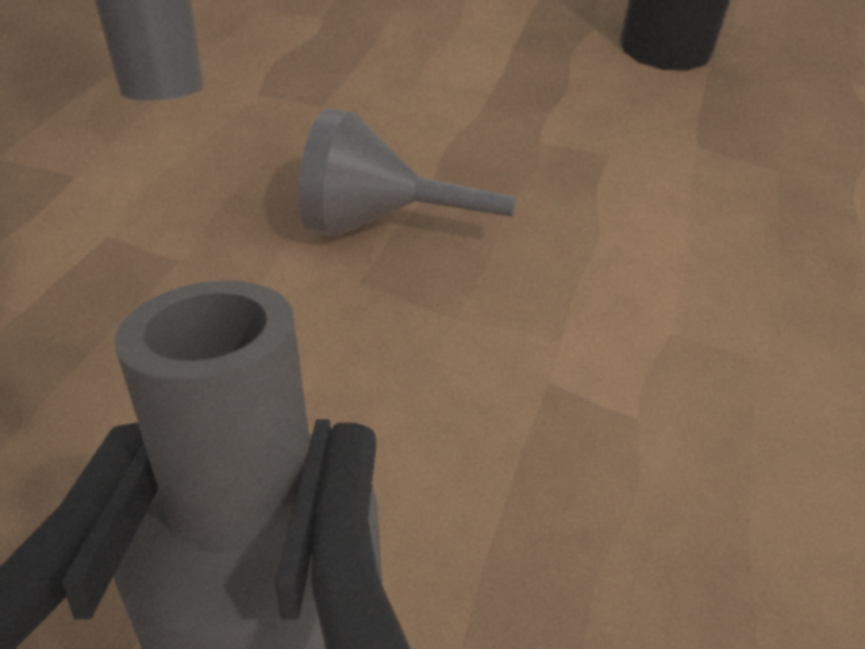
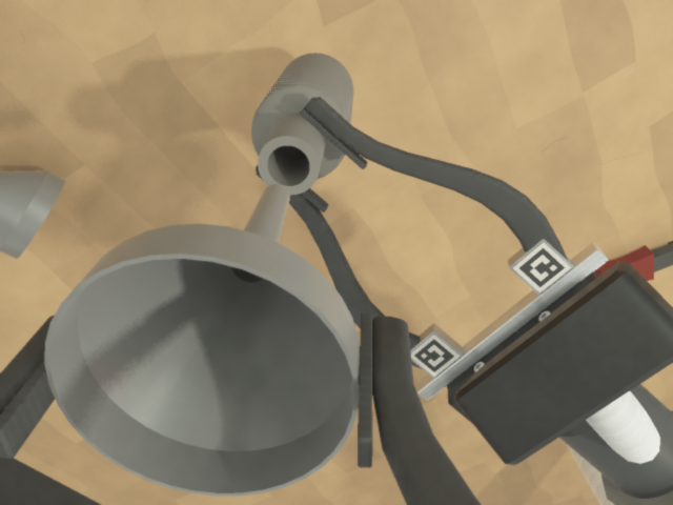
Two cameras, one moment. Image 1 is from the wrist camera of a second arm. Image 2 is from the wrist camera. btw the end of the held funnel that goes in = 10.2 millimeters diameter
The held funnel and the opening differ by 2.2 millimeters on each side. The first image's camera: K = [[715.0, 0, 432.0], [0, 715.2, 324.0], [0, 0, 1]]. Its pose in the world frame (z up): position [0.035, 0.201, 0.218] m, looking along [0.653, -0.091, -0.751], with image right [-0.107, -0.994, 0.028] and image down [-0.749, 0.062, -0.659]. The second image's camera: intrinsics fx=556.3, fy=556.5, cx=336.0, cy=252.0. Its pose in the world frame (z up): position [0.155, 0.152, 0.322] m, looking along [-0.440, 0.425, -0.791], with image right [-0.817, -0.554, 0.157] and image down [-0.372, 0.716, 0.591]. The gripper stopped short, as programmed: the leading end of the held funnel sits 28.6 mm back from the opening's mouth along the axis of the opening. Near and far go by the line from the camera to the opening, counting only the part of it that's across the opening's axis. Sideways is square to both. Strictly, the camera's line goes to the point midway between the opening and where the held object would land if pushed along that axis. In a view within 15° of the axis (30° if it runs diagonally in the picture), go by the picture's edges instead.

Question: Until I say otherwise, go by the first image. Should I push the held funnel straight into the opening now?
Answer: Yes. It's lined up and straight, so push it straight in.
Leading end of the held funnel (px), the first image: (162, 88)
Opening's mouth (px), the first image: (206, 324)
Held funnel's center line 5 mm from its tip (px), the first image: (151, 36)
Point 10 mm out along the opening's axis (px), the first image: (190, 253)
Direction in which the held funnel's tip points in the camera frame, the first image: [0.00, 0.83, 0.56]
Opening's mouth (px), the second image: (288, 166)
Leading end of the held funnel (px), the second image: (276, 196)
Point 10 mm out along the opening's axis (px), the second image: (284, 176)
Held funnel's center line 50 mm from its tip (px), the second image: (241, 286)
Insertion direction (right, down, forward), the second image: [0.05, -0.48, 0.88]
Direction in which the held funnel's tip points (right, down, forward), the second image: [0.05, -0.48, 0.88]
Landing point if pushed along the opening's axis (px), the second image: (288, 164)
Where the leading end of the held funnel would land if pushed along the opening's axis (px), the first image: (211, 322)

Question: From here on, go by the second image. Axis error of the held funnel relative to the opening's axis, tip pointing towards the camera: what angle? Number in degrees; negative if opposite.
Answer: 0

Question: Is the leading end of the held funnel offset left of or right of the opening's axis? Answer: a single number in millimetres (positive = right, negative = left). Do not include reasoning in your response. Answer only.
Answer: -0.3
